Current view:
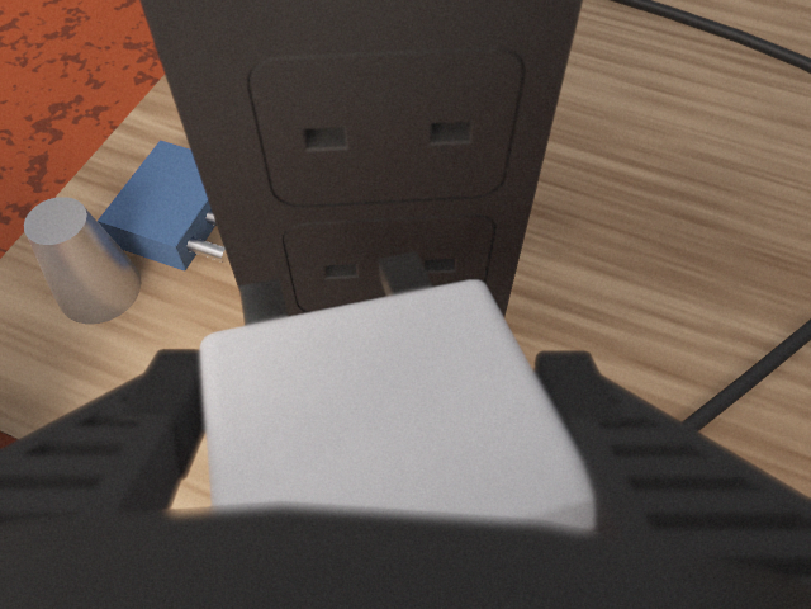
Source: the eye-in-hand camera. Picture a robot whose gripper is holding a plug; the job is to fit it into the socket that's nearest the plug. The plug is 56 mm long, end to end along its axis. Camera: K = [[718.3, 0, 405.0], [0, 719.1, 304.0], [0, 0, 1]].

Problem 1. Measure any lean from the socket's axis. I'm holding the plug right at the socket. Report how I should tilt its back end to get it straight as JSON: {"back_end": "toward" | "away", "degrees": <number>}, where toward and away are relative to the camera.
{"back_end": "away", "degrees": 17}
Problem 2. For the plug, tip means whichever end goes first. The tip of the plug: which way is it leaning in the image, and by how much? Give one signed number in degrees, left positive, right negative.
10°
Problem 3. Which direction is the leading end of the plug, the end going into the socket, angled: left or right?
left
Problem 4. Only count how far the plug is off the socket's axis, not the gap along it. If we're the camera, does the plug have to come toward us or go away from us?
toward us
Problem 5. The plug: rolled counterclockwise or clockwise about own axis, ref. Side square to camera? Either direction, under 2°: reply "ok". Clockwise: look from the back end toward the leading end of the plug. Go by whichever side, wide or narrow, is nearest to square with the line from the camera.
clockwise
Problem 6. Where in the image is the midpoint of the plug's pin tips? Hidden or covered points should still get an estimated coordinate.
(330, 276)
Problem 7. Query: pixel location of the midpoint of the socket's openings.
(388, 136)
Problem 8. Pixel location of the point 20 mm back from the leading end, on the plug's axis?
(356, 363)
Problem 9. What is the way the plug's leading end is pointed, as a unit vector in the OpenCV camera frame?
[-0.26, -0.63, 0.73]
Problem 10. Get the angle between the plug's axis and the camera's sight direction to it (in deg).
39
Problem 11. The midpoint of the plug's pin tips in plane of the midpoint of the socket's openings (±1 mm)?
no
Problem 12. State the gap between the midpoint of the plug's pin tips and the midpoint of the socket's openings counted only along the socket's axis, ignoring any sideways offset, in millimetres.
26.4
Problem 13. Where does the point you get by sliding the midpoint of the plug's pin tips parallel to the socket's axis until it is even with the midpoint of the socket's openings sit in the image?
(327, 153)
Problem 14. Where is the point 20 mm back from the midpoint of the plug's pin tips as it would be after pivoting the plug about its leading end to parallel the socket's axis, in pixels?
(333, 391)
